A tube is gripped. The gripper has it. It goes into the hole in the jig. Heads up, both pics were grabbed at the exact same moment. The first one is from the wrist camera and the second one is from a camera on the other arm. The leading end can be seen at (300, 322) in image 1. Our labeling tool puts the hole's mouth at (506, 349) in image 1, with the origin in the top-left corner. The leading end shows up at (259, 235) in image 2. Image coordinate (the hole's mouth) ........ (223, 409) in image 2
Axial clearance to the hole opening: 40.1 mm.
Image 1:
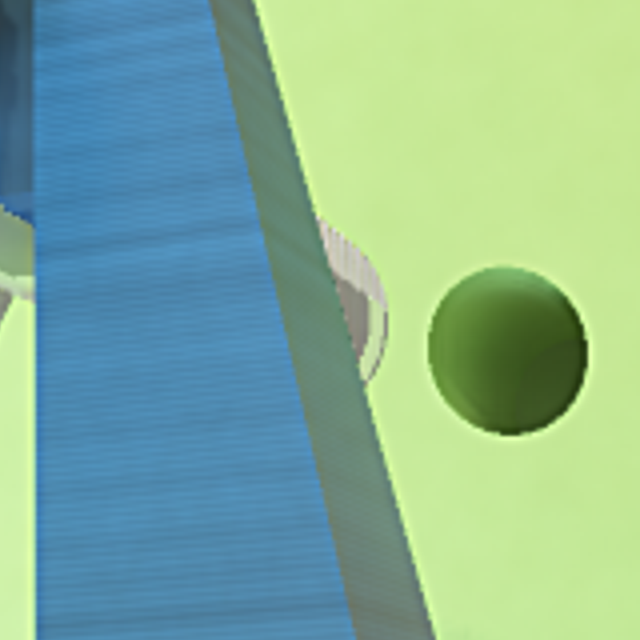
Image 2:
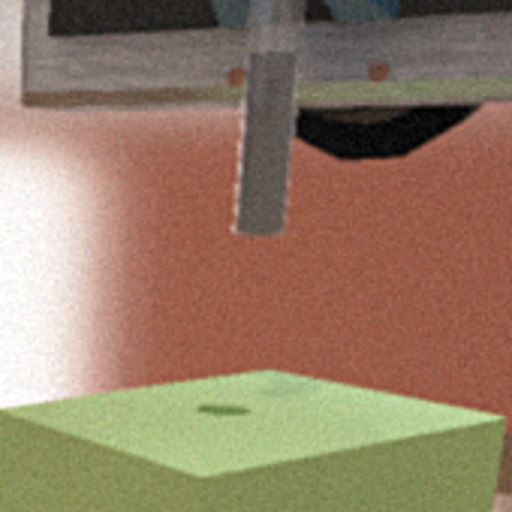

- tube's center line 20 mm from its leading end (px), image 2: (266, 143)
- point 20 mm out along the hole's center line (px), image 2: (229, 324)
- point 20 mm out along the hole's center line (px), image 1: (441, 298)
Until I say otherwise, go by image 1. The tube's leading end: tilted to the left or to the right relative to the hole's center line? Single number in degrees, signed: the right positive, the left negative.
0
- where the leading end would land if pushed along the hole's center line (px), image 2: (245, 407)
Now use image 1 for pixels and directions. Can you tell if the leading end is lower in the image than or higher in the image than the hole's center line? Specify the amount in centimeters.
0.49 cm lower
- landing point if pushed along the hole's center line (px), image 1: (460, 421)
